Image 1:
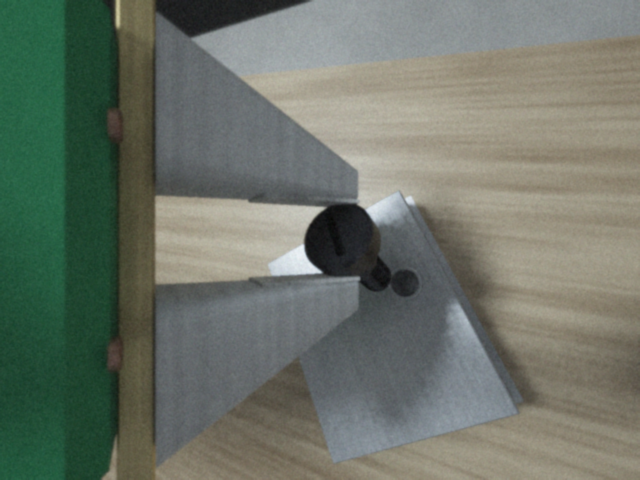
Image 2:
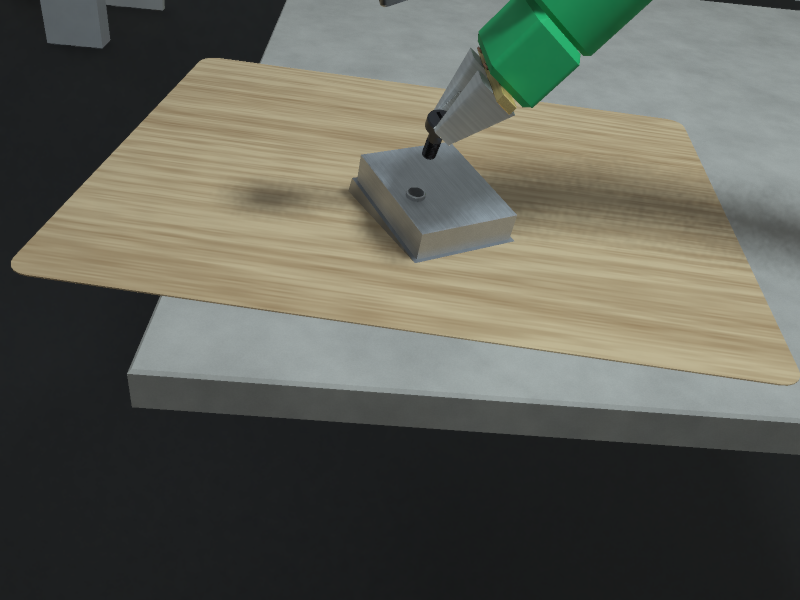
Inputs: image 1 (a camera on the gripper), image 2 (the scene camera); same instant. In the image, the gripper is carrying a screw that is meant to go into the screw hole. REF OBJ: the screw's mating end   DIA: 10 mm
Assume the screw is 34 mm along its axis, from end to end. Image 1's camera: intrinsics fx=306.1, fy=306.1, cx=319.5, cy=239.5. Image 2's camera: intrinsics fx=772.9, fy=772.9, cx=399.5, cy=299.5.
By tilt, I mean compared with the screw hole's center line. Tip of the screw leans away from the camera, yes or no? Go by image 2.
Yes

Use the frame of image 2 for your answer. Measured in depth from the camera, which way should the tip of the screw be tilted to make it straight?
Toward the camera

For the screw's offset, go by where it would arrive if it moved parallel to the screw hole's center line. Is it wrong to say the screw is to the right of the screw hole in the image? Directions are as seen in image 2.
No

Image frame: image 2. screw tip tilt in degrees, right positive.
-6
